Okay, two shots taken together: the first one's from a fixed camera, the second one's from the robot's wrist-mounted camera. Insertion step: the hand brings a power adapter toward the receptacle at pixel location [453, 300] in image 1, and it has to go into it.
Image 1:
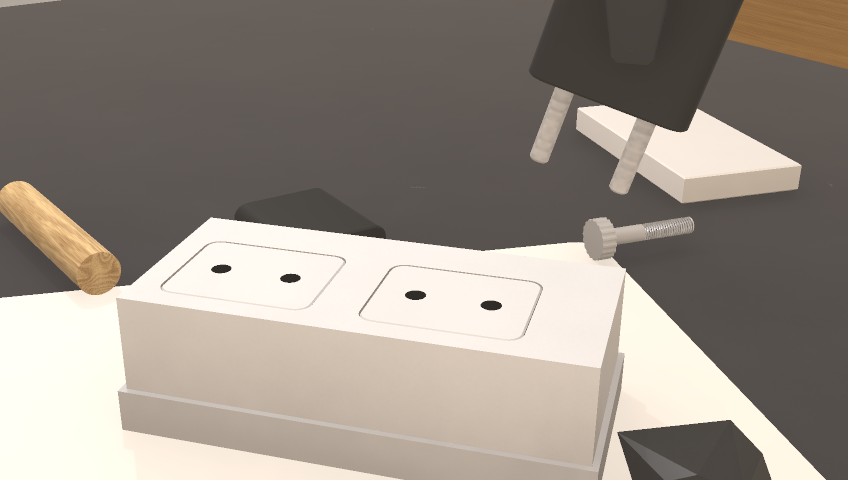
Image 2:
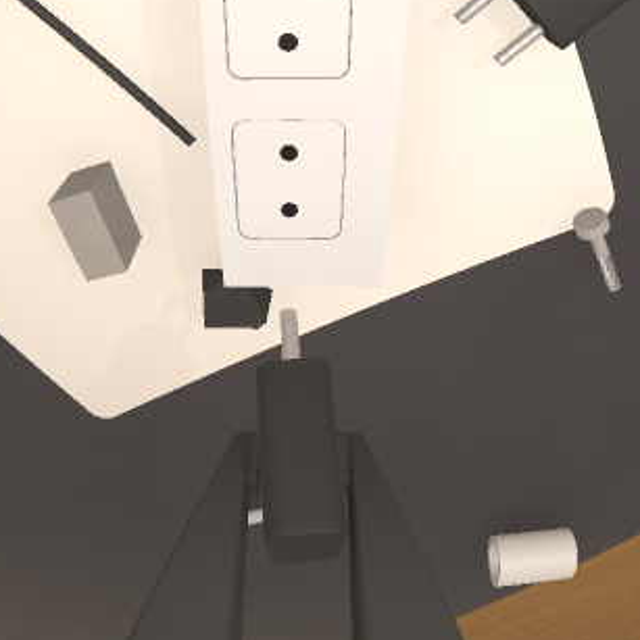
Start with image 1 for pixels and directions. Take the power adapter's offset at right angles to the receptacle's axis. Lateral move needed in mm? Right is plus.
-28 mm

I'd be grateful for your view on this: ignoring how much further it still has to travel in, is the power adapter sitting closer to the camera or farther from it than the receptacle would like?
closer

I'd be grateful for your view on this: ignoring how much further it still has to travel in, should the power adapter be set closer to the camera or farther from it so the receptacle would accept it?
farther

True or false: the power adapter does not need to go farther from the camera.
False

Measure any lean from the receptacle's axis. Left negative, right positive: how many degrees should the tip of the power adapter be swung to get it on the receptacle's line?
17°

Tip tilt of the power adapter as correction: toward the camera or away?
As correction, the tip should be tilted 2° away from the camera.

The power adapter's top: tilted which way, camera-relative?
Away from the camera.
